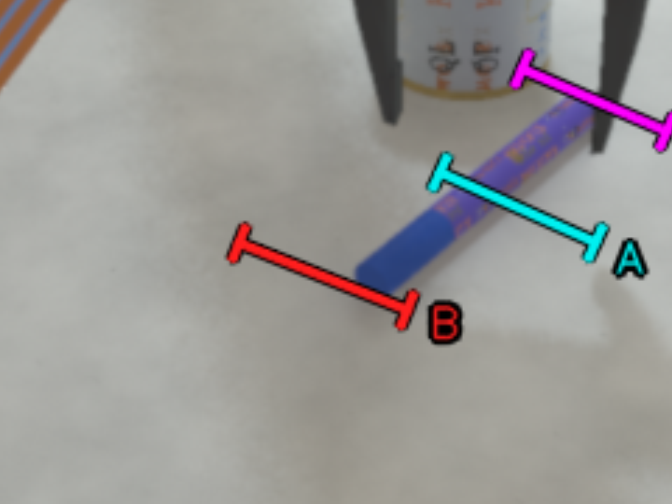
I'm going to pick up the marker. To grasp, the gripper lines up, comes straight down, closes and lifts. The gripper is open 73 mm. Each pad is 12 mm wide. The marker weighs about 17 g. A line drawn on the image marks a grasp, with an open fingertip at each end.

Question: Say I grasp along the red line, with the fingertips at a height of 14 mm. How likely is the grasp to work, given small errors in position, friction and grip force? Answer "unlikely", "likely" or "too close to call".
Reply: unlikely
